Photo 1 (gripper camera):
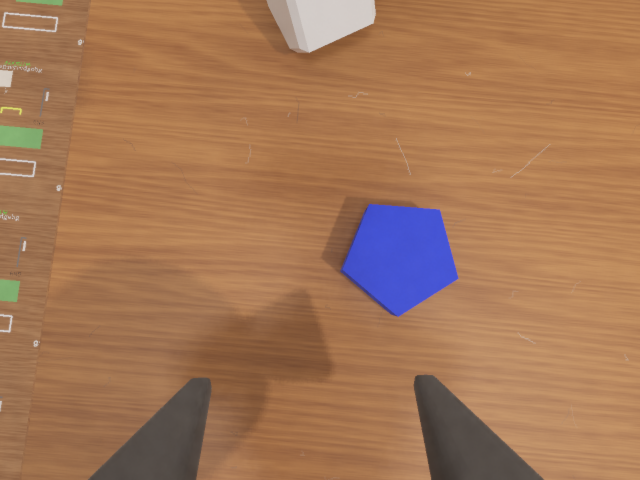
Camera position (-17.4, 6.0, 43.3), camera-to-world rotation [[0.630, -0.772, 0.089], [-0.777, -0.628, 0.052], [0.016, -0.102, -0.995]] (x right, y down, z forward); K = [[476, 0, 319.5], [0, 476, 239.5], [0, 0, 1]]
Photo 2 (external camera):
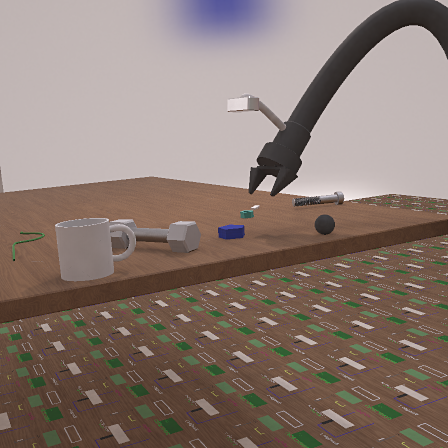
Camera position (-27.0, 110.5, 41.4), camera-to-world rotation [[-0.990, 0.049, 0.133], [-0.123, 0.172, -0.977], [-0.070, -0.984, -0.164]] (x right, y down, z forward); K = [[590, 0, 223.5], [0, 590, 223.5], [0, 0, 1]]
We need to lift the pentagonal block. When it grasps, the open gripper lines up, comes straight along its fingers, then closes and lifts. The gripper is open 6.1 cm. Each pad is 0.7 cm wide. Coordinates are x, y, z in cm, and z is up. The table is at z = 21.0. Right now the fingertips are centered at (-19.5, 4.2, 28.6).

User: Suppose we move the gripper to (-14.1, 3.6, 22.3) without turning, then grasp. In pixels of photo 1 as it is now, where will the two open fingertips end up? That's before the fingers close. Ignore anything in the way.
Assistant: (331, 266) and (469, 264)

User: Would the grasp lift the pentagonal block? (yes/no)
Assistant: yes

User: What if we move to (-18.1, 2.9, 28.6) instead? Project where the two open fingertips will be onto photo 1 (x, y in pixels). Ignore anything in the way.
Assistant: (278, 373) and (479, 370)

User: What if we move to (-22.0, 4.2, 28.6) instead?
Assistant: (156, 451) and (362, 448)
